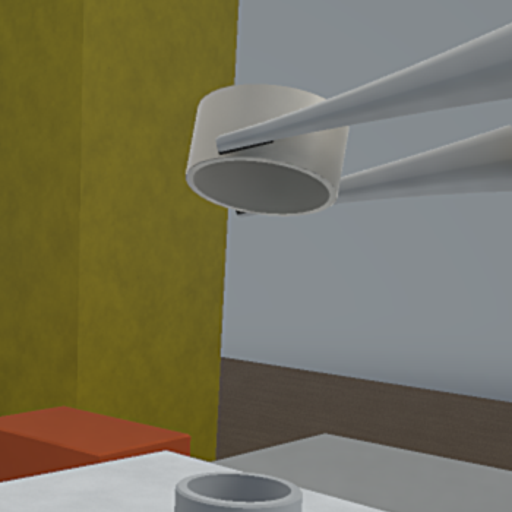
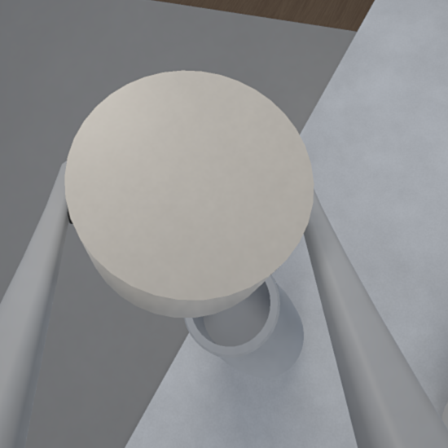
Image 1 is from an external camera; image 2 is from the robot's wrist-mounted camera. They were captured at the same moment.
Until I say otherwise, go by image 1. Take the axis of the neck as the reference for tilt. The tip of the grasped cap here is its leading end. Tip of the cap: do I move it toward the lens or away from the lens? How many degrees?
Away from the lens, 20.7°
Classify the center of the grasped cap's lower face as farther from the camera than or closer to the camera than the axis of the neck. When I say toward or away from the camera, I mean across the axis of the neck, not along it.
Farther
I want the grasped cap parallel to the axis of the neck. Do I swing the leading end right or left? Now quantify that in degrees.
Right, 6.5 deg
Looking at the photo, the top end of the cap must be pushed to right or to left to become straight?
left
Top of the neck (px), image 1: (238, 487)
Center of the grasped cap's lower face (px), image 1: (260, 188)
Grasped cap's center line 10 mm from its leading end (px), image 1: (265, 158)
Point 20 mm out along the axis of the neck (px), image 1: (242, 428)
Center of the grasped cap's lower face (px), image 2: (185, 210)
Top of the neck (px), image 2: (229, 301)
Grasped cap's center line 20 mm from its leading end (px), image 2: (190, 176)
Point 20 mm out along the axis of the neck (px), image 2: (217, 290)
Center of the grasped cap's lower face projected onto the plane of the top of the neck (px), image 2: (258, 298)
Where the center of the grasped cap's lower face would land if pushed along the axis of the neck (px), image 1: (243, 478)
